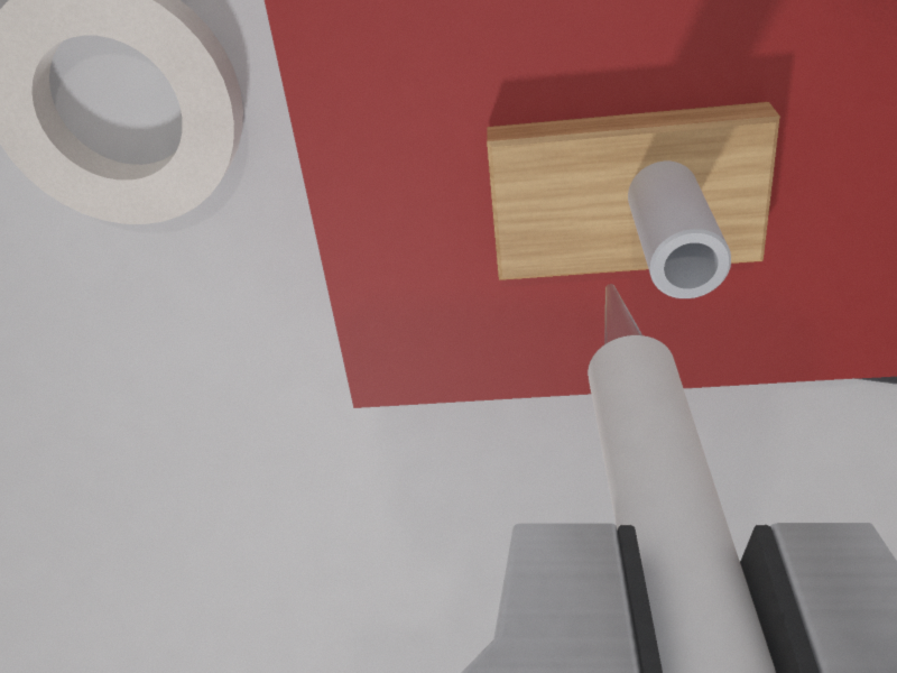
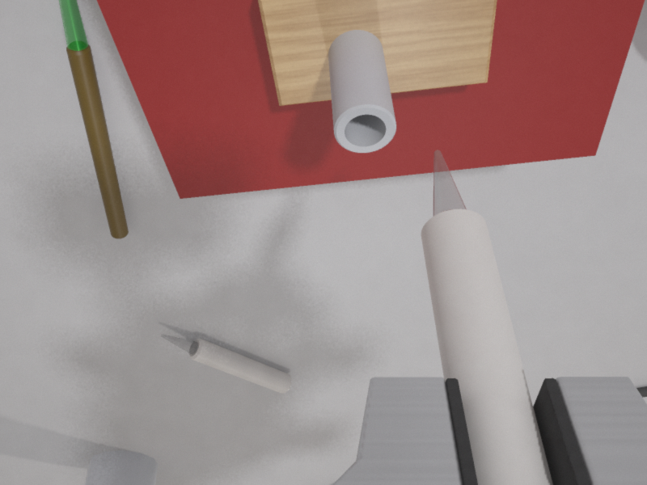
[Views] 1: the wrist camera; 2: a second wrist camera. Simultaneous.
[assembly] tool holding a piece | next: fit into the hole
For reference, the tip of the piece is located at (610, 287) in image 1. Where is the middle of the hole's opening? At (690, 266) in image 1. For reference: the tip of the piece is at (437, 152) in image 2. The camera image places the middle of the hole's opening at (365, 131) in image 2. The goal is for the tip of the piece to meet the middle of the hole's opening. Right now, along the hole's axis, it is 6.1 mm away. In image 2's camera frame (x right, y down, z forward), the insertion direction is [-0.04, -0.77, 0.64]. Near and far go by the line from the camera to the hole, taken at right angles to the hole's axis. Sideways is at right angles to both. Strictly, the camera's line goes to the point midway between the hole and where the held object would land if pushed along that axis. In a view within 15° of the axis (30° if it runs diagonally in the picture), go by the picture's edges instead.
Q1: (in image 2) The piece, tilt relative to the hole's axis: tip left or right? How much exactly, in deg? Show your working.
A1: Tip at (437, 152)
50 mm back along its center line: (496, 439)
If it were straight, that would be at (503, 441)
The difference has a component of 7.2 px left
At about 8.76 px/mm, that's 7.2 / 8.76 = 0.8 mm
Its back end leans asin(0.8 / 50) = 1° that way, so its tip points right
Answer: right, 1°
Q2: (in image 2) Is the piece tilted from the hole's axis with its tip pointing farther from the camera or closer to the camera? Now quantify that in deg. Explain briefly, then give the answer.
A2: Tip at (437, 152)
50 mm back along its center line: (496, 439)
If it were straight, that would be at (503, 441)
The difference has a component of 2.8 px closer to the camera
At about 3.15 px/mm, that's 2.8 / 3.15 = 0.9 mm
Its back end leans asin(0.9 / 50) = 1° that way, so its tip points farther from the camera
Answer: farther, 1°
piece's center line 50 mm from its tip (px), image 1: (691, 606)
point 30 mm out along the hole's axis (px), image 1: (745, 405)
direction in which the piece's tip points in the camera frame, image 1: [0.02, -0.58, 0.81]
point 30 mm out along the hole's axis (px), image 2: (382, 267)
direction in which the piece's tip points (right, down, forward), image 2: [-0.02, -0.76, 0.65]
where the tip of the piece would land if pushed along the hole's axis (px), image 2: (431, 129)
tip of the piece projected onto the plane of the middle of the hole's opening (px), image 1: (604, 264)
